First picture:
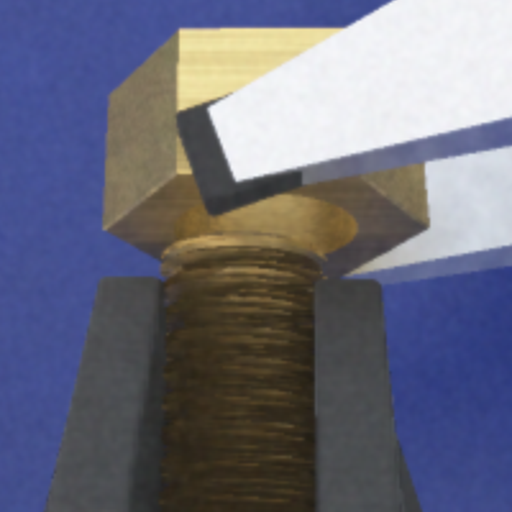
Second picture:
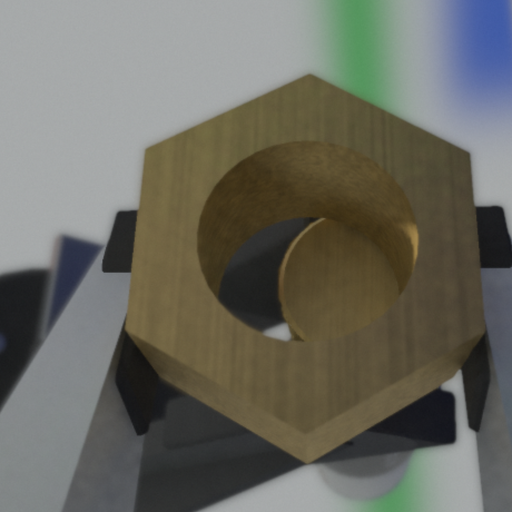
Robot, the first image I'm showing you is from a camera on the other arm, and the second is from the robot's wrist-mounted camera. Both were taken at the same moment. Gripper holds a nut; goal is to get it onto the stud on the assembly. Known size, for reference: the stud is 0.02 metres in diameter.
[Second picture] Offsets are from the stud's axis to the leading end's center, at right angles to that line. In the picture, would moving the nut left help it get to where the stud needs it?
No
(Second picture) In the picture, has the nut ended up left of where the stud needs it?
Yes
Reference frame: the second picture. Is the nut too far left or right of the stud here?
left
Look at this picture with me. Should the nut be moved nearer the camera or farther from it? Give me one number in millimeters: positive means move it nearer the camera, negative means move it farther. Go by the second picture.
-2.0 mm
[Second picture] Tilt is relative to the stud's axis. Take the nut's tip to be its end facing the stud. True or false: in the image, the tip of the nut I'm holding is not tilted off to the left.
False
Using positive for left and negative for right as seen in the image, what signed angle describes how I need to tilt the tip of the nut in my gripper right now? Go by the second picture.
-3°
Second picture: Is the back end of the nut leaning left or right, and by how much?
Right, 3°
